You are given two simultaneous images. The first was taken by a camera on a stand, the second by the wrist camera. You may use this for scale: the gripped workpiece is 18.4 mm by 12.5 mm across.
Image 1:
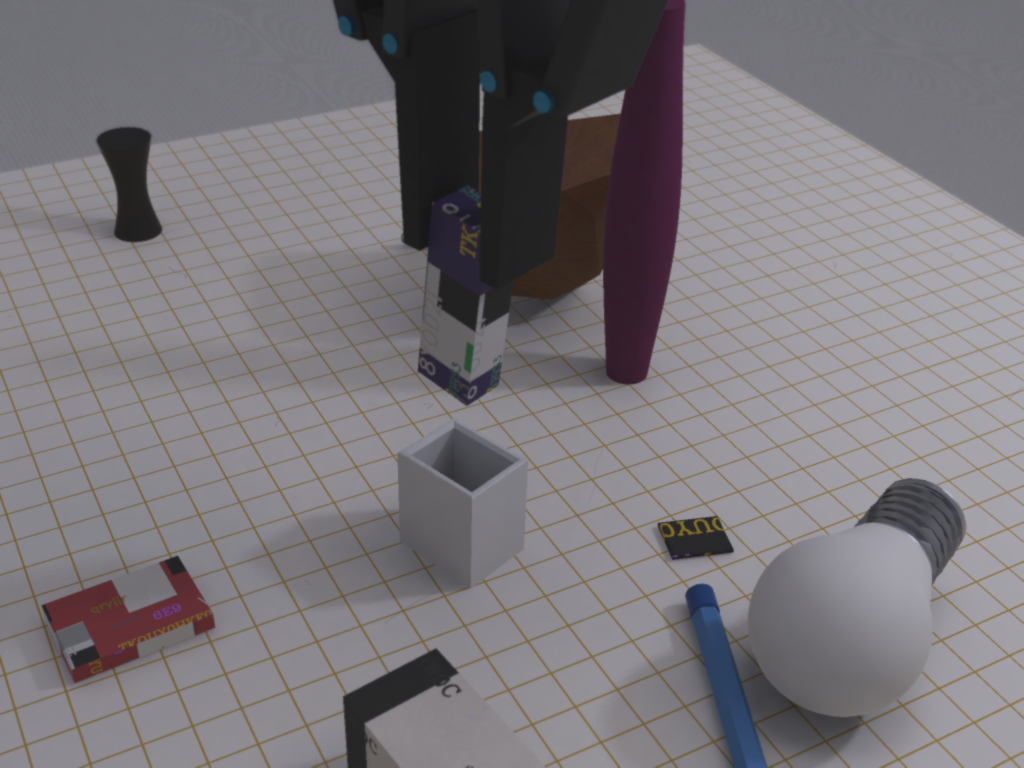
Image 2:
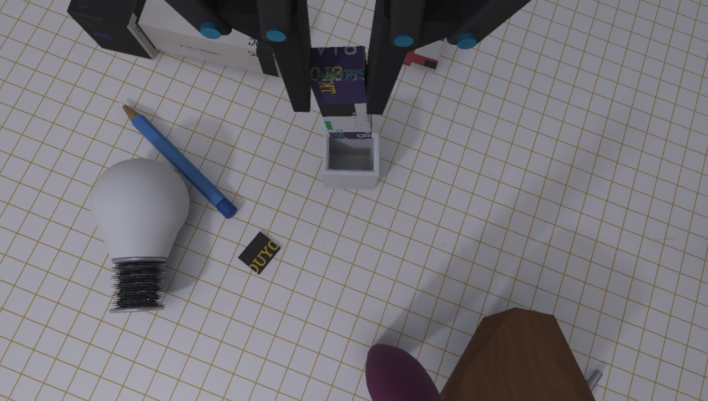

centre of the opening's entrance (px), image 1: x=462, y=455
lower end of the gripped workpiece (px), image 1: x=457, y=379
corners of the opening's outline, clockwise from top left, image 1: x=411, y=451, x=454, y=424, x=514, y=459, x=471, y=489
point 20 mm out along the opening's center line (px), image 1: x=463, y=399
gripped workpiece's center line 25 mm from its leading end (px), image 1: x=466, y=307
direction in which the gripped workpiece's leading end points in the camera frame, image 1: [-0.11, 0.74, 0.66]
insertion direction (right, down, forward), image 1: [-0.03, 0.81, 0.58]
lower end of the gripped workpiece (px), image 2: x=351, y=126
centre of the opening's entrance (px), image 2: x=351, y=152
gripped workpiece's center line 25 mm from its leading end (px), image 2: x=346, y=102
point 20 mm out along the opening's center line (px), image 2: x=353, y=139
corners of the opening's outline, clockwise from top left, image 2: x=329, y=135, x=374, y=137, x=374, y=169, x=328, y=168
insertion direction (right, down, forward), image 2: [-0.05, 0.20, 0.98]
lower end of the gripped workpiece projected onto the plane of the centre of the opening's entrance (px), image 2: x=349, y=146
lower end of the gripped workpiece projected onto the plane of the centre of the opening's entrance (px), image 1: x=457, y=462

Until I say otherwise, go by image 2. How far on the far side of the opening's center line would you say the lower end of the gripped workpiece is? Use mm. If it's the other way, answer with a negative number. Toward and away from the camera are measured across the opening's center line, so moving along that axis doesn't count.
3

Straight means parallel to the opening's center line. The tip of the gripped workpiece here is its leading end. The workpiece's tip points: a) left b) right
b

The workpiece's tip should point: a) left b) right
a

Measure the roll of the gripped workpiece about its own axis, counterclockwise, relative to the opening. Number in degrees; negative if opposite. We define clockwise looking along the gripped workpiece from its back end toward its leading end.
0
